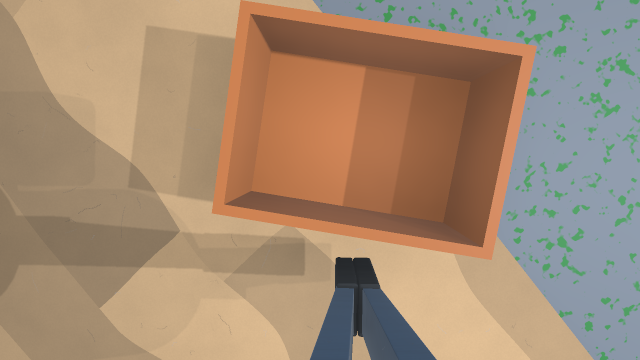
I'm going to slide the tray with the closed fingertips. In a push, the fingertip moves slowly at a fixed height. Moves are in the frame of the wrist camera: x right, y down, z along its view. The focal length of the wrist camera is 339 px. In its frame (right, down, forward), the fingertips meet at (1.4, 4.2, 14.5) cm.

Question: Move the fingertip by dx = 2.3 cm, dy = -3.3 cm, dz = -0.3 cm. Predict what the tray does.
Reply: It slides, and turns counterclockwise by about 20° (seen from above).

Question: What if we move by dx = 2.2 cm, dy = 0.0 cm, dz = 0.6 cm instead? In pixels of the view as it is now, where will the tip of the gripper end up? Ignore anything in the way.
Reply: (401, 274)
